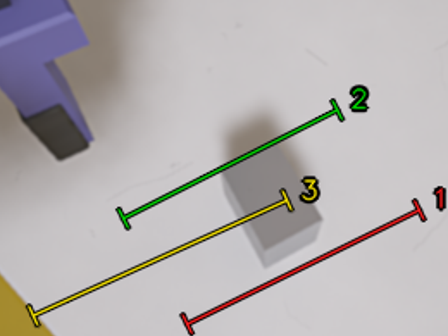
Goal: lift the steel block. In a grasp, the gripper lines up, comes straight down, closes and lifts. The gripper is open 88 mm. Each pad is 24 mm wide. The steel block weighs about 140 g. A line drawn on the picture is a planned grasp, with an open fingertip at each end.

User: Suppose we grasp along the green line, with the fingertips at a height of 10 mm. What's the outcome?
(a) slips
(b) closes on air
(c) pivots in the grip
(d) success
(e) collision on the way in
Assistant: d
